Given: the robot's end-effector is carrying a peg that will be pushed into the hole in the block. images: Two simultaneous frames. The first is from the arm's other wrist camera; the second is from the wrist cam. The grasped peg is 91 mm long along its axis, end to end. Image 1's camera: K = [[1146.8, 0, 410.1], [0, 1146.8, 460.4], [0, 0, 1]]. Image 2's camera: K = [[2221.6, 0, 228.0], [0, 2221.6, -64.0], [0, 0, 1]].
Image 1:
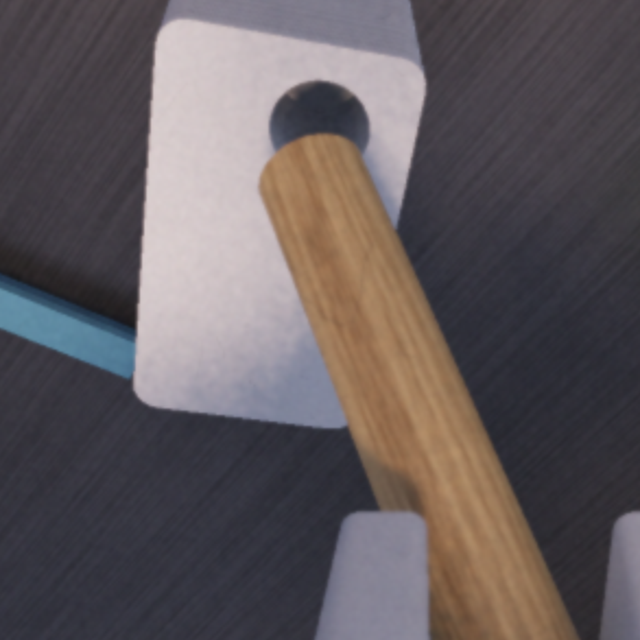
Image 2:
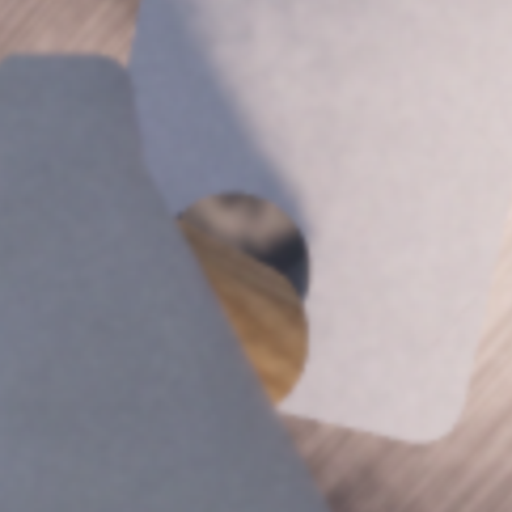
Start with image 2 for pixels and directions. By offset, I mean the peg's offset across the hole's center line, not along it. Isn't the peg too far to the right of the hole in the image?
Yes
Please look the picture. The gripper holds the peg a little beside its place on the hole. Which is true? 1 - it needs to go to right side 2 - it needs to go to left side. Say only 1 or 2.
2
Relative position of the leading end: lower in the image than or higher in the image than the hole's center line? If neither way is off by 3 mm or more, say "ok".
ok
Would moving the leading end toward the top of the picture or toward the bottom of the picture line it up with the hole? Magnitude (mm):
Up, 2 mm
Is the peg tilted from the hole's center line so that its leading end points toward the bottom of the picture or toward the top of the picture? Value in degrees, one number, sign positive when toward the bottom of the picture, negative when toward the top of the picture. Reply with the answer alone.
+22
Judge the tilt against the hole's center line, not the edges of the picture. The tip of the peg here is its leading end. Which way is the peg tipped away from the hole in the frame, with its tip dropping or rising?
dropping
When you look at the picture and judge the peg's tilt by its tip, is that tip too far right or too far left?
The tip is too far right.
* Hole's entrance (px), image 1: x=319, y=130
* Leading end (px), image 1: x=311, y=176
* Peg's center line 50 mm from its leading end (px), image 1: x=433, y=469
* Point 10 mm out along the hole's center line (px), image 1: x=319, y=156
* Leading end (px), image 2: x=230, y=340
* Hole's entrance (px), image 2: x=233, y=269
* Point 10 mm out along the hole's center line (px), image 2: x=227, y=292
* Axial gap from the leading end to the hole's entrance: 21 mm
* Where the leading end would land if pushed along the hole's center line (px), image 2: x=244, y=288
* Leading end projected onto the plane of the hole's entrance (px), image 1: x=312, y=118
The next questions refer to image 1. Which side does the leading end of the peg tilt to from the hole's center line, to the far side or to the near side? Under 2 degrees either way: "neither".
Near side
